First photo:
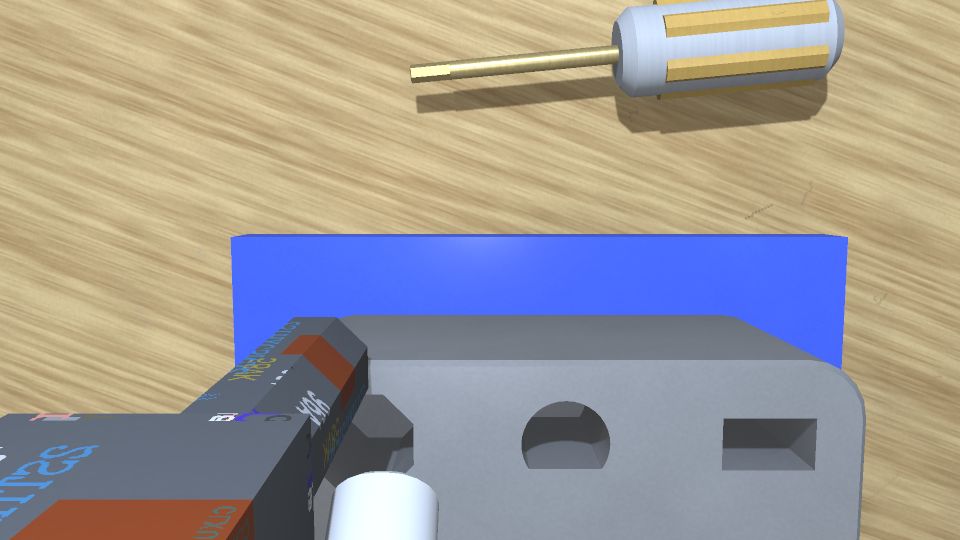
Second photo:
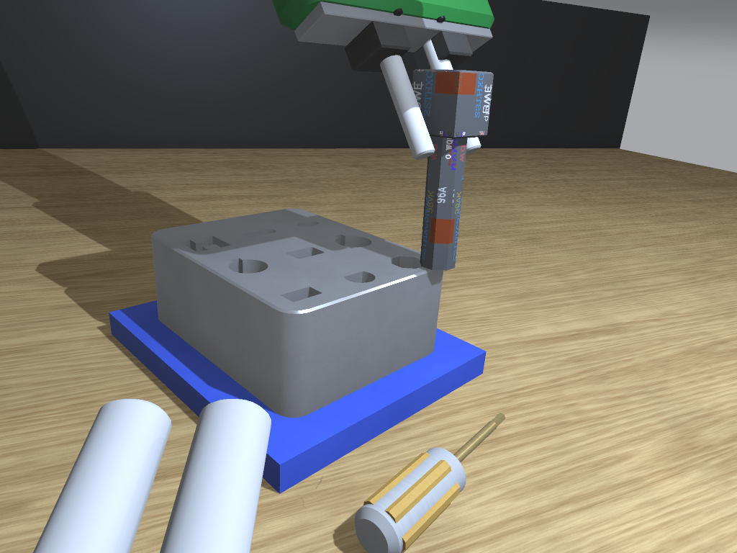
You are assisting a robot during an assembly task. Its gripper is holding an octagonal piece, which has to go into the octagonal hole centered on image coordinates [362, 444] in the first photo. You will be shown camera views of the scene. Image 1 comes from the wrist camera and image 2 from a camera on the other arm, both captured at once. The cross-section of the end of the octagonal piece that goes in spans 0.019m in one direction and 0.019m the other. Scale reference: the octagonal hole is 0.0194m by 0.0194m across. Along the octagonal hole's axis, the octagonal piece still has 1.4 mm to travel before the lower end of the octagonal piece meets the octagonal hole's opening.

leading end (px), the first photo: [316, 367]
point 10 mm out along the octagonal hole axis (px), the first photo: [354, 462]
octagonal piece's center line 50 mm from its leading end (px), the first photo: [236, 468]
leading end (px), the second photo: [437, 264]
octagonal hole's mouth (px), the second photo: [407, 262]
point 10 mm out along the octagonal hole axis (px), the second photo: [409, 245]
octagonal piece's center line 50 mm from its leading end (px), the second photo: [444, 176]
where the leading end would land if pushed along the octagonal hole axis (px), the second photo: [437, 267]
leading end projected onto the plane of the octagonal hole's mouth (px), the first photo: [318, 365]
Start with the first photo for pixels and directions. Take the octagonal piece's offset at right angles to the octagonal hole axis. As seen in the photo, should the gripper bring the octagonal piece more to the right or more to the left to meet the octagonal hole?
It should bring it more to the right.
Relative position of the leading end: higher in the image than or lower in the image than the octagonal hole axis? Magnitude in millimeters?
higher, 15.2 mm
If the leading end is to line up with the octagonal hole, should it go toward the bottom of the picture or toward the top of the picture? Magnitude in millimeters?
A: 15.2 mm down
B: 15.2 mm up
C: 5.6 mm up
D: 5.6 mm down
A
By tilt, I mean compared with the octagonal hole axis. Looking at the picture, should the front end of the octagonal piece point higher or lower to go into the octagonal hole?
lower
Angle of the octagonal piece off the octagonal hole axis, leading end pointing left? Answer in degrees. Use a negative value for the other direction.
-0.1
